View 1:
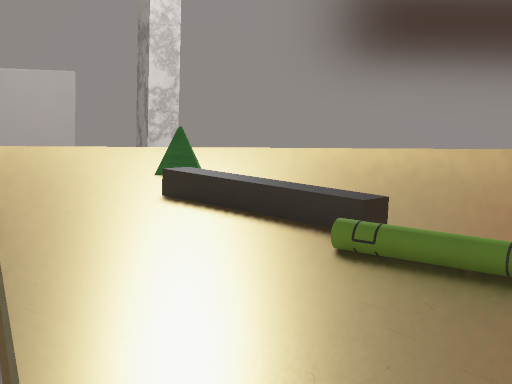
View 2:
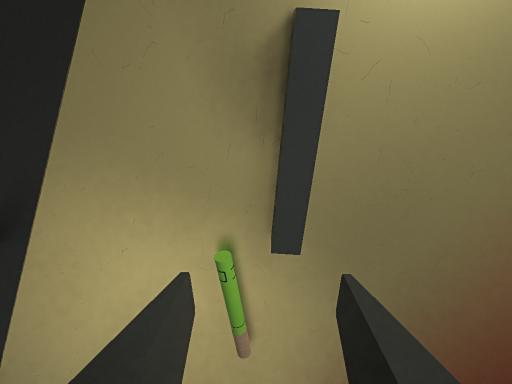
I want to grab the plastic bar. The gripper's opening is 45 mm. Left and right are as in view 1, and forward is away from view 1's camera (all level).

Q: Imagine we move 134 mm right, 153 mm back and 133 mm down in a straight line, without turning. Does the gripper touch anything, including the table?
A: No.
